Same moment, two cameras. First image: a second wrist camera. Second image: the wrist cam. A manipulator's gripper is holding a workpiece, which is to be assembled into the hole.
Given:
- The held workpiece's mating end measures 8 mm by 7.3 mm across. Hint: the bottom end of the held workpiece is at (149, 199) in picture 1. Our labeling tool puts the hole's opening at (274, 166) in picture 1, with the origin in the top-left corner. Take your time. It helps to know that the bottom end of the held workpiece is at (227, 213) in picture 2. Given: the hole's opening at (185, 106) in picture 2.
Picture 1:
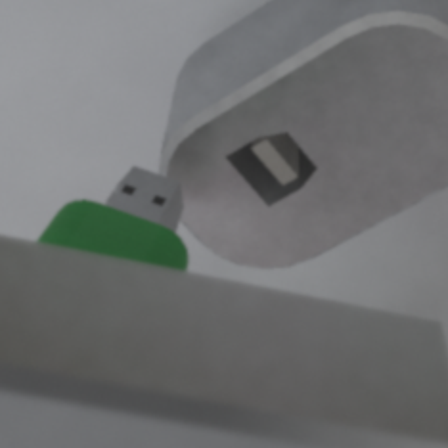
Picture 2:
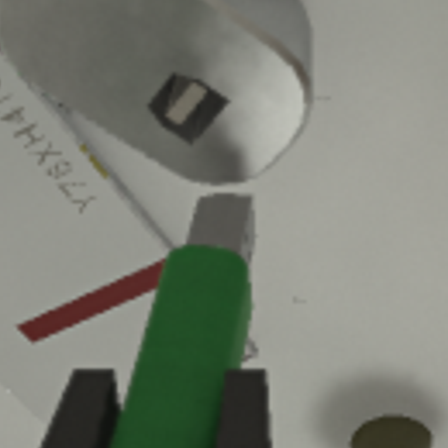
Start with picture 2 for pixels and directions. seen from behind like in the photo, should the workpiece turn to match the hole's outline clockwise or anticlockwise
clockwise
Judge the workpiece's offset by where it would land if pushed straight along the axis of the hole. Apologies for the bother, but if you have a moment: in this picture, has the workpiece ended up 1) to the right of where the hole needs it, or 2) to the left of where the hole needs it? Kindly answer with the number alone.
1
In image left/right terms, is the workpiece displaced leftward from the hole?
No
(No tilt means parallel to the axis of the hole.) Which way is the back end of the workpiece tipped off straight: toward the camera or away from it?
The back end is tipped away from the camera.
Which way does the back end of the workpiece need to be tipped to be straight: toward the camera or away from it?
The back end needs to be tipped toward the camera.
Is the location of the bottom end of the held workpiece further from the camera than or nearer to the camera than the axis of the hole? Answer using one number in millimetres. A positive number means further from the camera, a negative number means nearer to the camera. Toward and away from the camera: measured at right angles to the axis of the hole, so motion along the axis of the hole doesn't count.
11.9
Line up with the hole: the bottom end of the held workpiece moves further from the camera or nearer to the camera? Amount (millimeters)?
nearer, 11.9 mm
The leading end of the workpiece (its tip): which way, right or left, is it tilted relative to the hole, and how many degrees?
Right, 4°
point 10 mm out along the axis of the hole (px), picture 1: (271, 218)
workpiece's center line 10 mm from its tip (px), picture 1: (124, 242)
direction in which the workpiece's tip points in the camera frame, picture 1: [0.20, -0.37, 0.91]
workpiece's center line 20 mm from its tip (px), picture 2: (198, 334)
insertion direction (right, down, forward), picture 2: [0.00, -0.59, 0.81]
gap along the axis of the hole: 5.2 mm
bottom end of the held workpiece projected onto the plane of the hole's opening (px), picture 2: (230, 190)
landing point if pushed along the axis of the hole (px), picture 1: (155, 173)
